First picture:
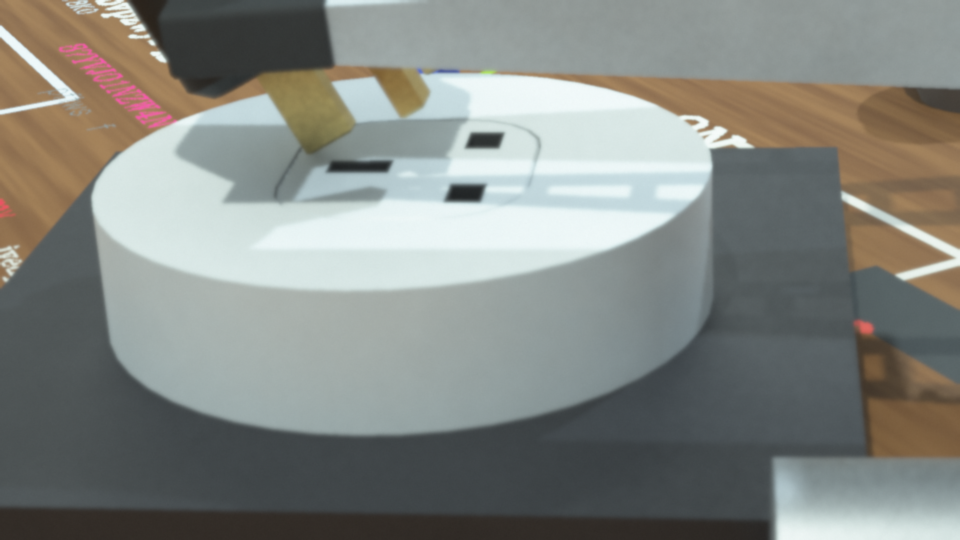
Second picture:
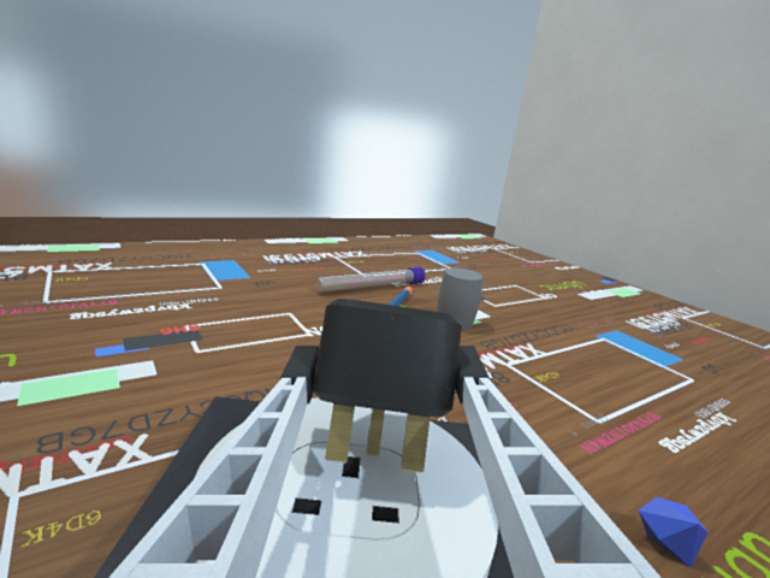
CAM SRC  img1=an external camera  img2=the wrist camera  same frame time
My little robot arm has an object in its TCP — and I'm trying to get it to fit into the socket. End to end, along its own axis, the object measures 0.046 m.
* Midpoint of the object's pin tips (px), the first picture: (375, 116)
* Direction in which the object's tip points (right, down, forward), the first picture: [0.52, 0.82, 0.25]
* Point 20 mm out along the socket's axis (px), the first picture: (401, 33)

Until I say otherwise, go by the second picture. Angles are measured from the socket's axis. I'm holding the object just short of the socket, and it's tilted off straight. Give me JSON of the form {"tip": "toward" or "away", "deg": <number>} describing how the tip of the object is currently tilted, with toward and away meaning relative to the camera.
{"tip": "toward", "deg": 29}

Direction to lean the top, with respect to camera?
Toward the camera.
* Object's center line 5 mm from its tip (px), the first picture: (356, 87)
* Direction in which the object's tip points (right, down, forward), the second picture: [-0.14, 0.98, -0.17]
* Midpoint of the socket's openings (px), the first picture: (410, 166)
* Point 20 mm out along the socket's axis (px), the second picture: (355, 429)
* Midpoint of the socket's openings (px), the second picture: (349, 484)

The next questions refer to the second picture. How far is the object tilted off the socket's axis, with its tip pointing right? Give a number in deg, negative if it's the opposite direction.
-1

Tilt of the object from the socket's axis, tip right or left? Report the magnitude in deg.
1° left
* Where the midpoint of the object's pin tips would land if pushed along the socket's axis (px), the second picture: (370, 472)
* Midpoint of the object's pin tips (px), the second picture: (372, 458)

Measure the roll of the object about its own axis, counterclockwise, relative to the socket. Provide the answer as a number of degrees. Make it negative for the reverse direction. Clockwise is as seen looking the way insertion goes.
0
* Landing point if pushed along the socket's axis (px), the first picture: (377, 151)

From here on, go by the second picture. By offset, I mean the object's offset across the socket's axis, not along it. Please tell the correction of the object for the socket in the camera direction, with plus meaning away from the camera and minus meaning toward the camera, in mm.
-6.1 mm

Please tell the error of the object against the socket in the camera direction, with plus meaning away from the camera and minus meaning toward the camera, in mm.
+6.1 mm
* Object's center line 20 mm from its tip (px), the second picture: (381, 392)
